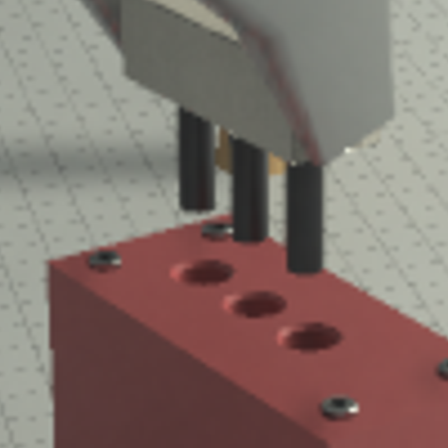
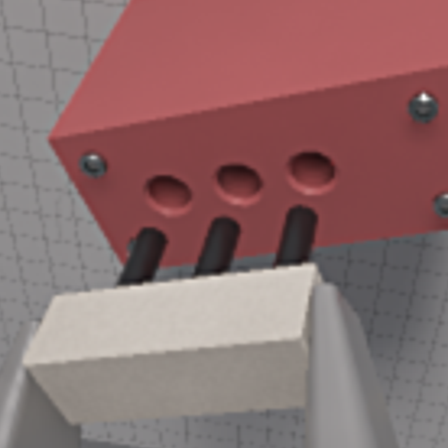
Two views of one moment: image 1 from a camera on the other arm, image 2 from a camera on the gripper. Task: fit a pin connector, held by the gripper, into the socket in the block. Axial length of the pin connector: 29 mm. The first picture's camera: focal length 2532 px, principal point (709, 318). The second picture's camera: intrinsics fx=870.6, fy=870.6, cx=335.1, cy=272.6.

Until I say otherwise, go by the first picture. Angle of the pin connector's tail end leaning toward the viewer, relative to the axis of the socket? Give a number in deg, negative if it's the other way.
0
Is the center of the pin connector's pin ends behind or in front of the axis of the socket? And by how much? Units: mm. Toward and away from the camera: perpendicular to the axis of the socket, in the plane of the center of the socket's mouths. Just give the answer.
In front, 0.1 mm
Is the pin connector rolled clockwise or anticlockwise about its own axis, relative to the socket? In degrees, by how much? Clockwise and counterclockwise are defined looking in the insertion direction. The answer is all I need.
0°
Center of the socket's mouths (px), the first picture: (254, 303)
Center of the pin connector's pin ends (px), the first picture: (249, 236)
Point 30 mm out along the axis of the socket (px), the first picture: (253, 86)
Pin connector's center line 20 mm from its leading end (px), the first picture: (248, 89)
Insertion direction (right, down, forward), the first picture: [-0.07, 0.90, 0.43]
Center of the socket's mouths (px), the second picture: (238, 184)
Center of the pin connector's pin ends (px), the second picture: (225, 228)
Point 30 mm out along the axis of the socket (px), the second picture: (193, 327)
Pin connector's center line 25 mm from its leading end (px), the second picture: (184, 357)
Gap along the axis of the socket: 9.6 mm
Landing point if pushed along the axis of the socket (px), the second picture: (238, 187)
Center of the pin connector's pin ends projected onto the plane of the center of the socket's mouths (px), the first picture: (250, 304)
